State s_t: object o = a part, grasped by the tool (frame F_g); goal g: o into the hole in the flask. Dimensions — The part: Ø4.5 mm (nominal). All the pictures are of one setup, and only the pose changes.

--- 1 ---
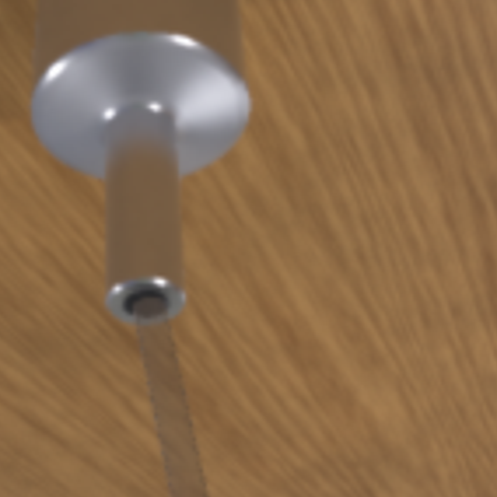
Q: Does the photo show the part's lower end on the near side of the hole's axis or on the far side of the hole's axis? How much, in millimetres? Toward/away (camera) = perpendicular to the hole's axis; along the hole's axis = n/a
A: 1.2 mm to the near side
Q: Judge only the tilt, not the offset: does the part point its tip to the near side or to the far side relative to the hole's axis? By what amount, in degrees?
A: 2° to the far side
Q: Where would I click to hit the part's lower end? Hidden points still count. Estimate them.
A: x=149, y=307

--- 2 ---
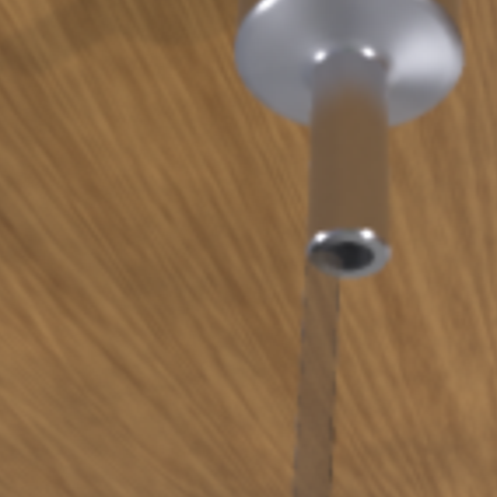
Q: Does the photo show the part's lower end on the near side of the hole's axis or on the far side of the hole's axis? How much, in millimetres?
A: 0.3 mm to the near side
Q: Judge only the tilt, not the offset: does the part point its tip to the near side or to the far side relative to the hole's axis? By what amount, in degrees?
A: 3° to the near side
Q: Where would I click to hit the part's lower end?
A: x=323, y=260

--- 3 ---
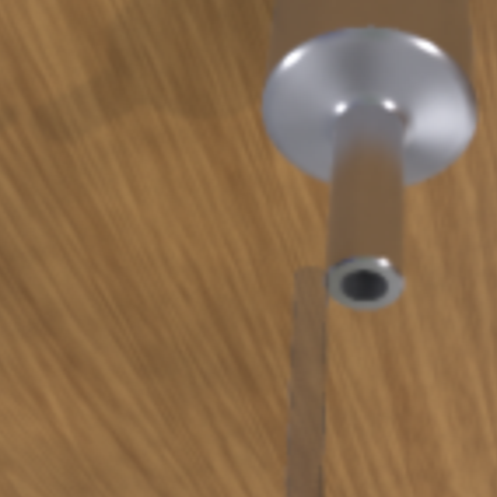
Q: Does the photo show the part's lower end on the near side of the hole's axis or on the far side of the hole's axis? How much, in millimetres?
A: 4.0 mm to the near side
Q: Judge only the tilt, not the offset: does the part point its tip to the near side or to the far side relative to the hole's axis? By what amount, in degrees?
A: 8° to the near side
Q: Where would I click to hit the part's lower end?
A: x=311, y=275

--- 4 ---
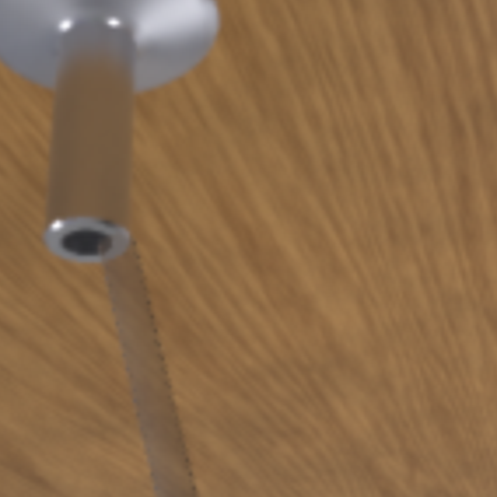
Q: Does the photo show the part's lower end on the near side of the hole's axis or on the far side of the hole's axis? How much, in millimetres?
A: 4.9 mm to the near side
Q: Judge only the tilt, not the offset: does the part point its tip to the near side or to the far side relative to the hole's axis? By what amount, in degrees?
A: 3° to the near side
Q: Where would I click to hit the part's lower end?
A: x=116, y=242

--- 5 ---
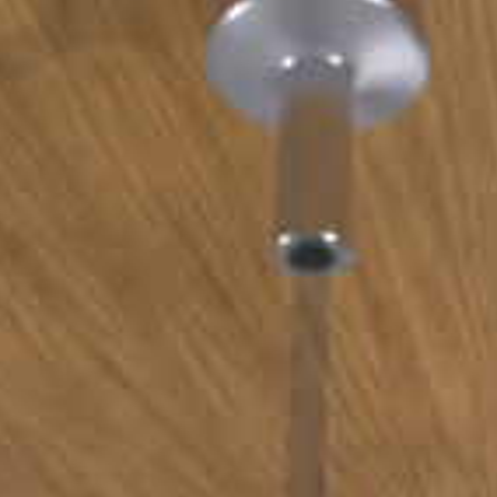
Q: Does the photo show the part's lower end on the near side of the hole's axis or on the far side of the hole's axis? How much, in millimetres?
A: 0.0 mm
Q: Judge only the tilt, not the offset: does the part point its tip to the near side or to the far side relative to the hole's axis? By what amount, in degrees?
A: 0°
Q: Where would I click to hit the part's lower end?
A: x=311, y=275

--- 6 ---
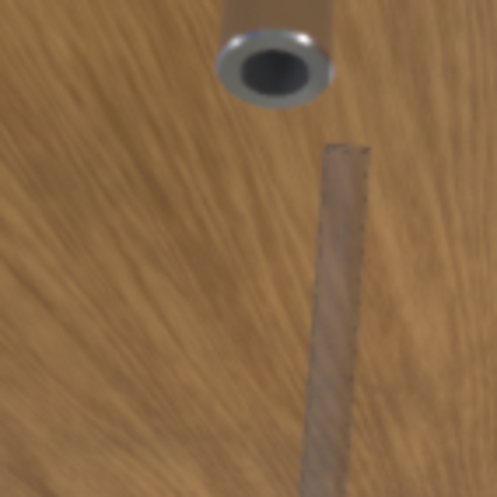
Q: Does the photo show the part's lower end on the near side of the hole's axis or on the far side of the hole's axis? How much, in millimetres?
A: 6.6 mm to the far side
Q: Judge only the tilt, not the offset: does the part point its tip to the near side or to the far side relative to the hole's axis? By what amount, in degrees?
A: 29° to the near side
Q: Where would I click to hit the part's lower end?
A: x=347, y=147

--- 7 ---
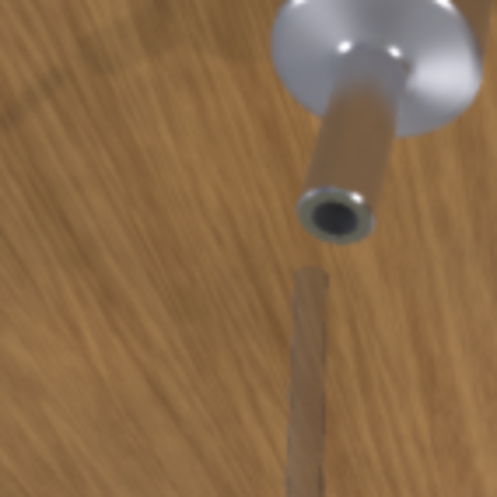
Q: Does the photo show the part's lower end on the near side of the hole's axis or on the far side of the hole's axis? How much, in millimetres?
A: 1.0 mm to the far side
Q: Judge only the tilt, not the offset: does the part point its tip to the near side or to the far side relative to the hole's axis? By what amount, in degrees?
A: 6° to the near side
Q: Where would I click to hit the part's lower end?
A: x=311, y=275

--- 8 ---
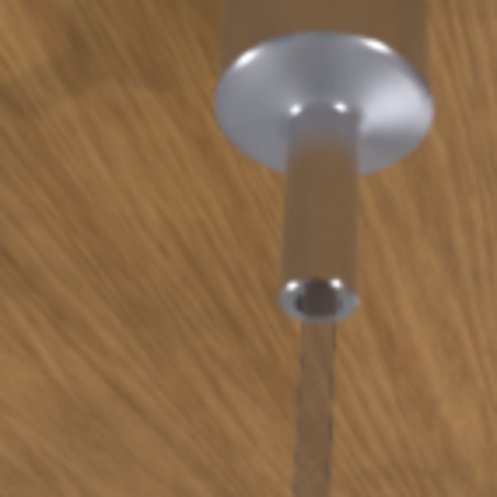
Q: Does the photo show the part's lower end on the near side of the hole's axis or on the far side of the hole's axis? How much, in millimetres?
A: 3.7 mm to the near side
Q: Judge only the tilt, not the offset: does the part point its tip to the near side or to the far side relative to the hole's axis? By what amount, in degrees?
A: 2° to the far side
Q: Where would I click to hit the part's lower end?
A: x=320, y=289
